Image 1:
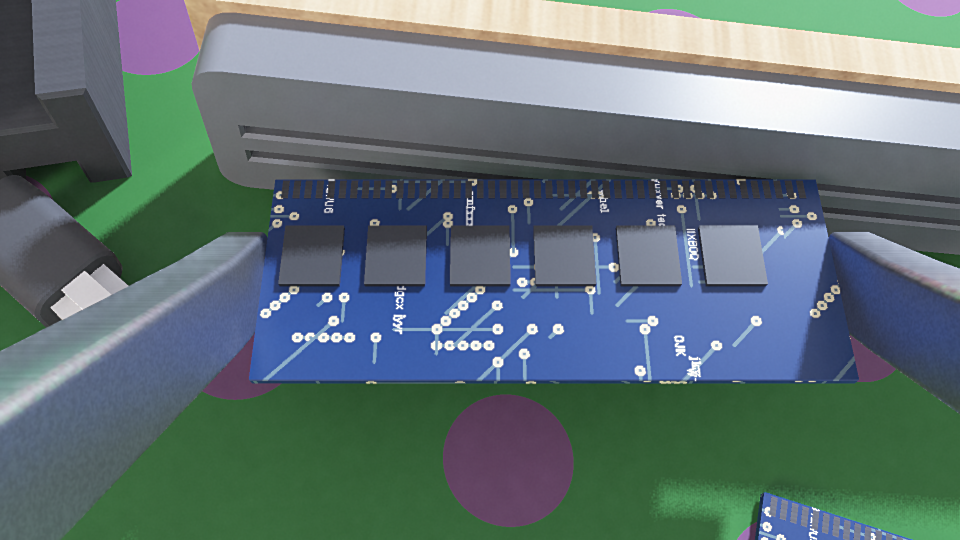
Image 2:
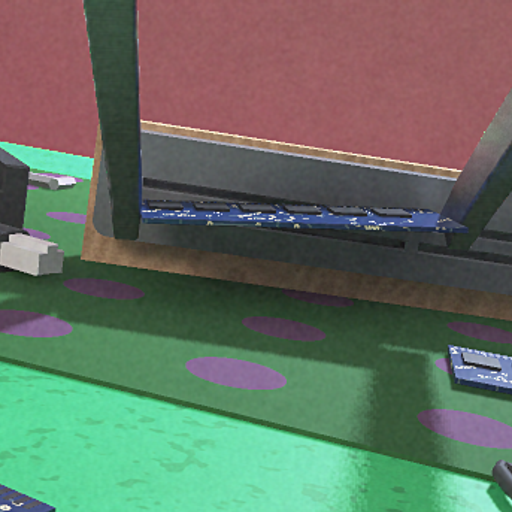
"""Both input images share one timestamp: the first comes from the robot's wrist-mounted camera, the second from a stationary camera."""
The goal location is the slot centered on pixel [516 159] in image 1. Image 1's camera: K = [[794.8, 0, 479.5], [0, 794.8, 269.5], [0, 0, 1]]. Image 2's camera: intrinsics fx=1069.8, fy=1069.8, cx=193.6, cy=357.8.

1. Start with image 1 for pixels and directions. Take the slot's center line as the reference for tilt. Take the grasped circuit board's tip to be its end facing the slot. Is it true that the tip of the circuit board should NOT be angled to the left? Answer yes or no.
yes

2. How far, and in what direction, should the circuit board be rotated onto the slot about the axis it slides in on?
6 degrees clockwise

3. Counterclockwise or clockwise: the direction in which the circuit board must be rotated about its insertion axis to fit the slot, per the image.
clockwise

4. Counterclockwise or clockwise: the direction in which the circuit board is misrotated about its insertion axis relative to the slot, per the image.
counterclockwise

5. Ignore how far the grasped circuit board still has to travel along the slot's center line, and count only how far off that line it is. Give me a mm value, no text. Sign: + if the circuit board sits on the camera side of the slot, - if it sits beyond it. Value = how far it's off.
-1

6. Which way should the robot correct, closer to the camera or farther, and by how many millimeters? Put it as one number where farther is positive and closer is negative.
-1 mm

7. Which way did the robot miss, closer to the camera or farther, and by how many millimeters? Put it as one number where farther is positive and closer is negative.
+1 mm

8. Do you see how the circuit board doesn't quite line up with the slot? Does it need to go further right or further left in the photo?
It needs to go further left.

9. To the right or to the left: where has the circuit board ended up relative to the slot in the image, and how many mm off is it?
To the right, 5 mm

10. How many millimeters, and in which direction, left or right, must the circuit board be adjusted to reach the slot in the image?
5 mm, left
